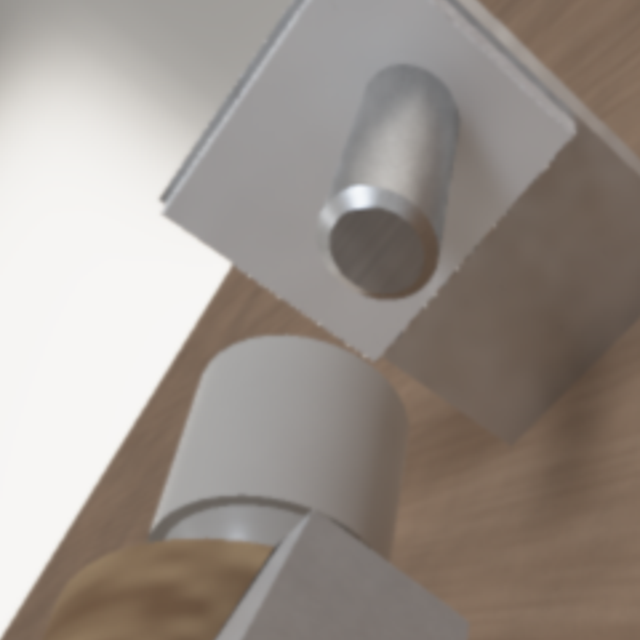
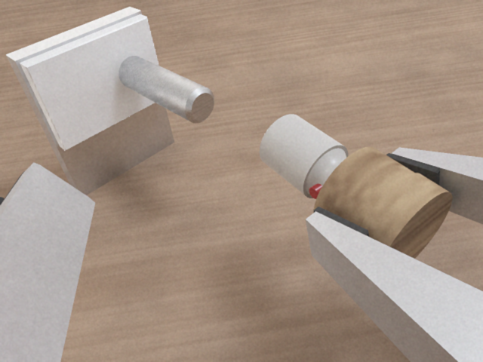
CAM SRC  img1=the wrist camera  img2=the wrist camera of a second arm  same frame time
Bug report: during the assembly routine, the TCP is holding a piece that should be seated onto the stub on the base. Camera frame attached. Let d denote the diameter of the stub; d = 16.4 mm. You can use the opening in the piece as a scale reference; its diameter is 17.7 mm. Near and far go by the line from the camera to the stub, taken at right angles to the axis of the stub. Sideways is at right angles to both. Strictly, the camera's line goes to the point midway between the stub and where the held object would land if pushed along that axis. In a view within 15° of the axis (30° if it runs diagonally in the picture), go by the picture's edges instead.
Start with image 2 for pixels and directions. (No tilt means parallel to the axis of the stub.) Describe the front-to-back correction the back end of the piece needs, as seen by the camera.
Leaning away from the camera
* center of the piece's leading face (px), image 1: (307, 415)
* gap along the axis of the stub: 45 mm
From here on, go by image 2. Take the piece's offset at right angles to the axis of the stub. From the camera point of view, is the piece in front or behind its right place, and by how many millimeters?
In front, 2 mm
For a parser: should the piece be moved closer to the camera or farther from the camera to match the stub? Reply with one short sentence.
It should be moved farther from the camera.
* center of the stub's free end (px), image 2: (202, 106)
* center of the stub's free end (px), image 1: (377, 251)
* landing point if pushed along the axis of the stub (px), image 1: (358, 236)
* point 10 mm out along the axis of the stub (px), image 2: (218, 114)
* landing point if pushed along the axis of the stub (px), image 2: (202, 101)
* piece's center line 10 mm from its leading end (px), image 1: (292, 480)
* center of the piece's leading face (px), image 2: (281, 139)
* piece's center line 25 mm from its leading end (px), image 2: (331, 175)
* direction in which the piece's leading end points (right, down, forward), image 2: [-0.61, -0.54, 0.59]
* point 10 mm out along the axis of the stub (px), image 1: (368, 284)
